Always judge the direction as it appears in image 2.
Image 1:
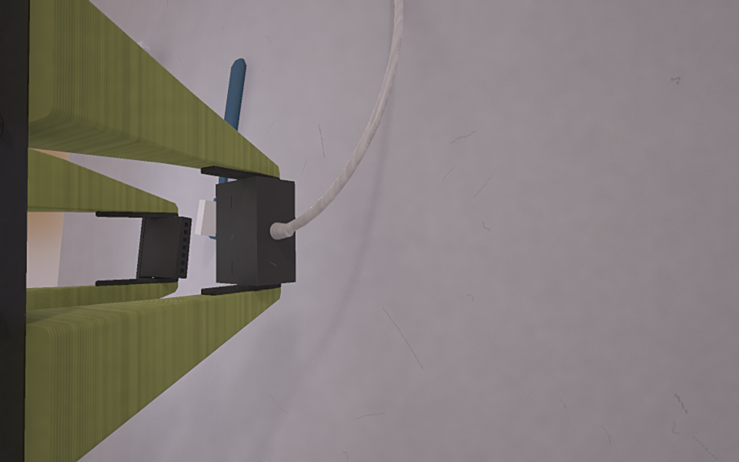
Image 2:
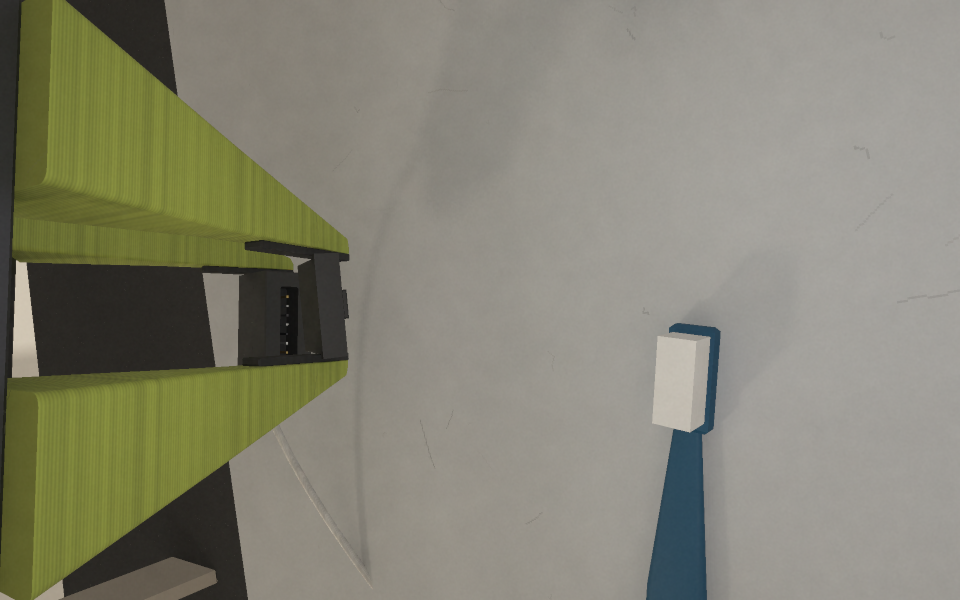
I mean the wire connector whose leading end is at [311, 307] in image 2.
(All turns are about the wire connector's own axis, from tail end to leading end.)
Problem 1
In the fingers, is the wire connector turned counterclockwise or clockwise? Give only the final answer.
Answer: Counterclockwise

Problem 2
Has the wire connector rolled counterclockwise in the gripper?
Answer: Yes
